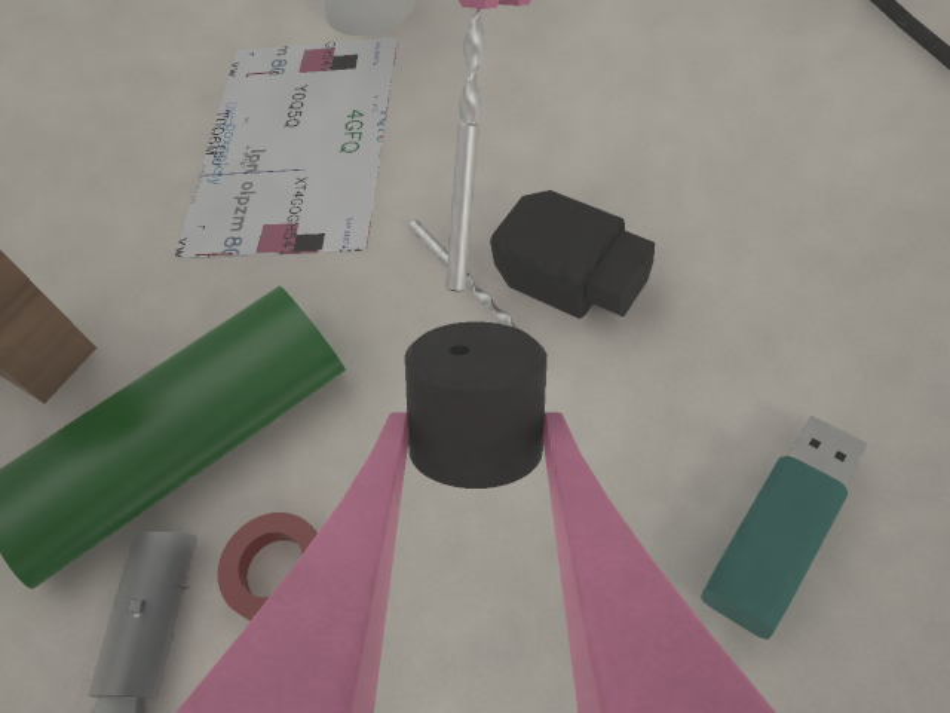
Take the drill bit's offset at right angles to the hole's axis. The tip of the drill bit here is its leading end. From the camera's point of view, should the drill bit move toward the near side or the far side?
Toward the far side.

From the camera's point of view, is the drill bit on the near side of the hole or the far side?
The near side.

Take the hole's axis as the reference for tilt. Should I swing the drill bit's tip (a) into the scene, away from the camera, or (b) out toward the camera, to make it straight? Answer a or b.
a

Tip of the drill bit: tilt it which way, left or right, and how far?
5.0° to the right

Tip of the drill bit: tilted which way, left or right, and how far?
5.0° to the left
